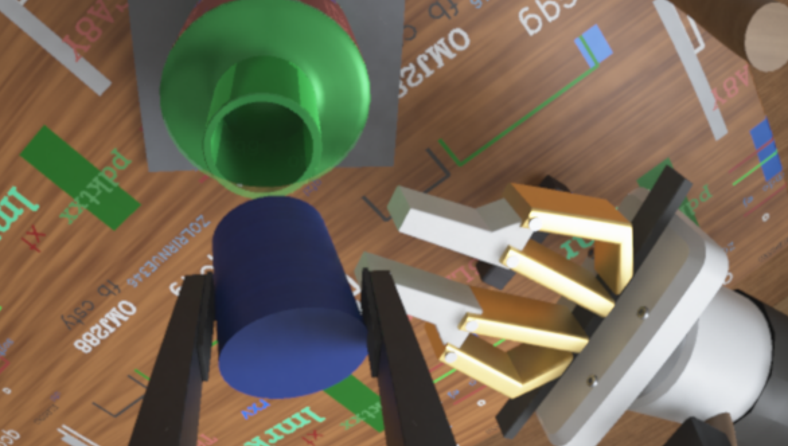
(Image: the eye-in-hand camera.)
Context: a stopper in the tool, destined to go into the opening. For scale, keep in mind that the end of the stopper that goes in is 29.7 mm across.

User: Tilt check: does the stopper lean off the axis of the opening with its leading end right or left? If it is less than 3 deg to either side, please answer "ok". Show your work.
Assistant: Leading end at (269, 239)
30 mm back along its center line: (291, 339)
If it were straight, that would be at (267, 323)
The difference has a component of 24.5 px right
At about 4.89 px/mm, that's 24.5 / 4.89 = 5.0 mm
Its back end leans asin(5.0 / 30) = 10° that way, so its leading end points left
So: Left
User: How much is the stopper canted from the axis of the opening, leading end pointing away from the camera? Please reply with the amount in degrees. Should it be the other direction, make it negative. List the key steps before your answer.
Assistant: Leading end at (269, 239)
30 mm back along its center line: (291, 339)
If it were straight, that would be at (267, 323)
The difference has a component of 18.1 px away from the camera
At about 3.61 px/mm, that's 18.1 / 3.61 = 5.0 mm
Its back end leans asin(5.0 / 30) = 10° that way, so its leading end points towards the camera
So: -10
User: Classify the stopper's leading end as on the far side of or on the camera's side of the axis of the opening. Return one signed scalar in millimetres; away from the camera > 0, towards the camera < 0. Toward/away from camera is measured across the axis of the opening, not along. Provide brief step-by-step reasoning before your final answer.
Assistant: Leading end at (269, 239), opening at (262, 148)
Gap along the axis ≈ 44.8 mm
Pushed straight in, it lands at (270, 155)
Its miss has a component of 6.3 px away from the camera
Scale that way ≈ 3.0 px/mm
Offset = 6.3 / 3.0 = 2.1 mm
So: 2.1
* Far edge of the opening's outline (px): (260, 192)
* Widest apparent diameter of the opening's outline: 102 px
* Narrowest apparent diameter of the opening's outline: 91 px
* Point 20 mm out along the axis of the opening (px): (260, 181)
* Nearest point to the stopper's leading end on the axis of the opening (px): (258, 231)
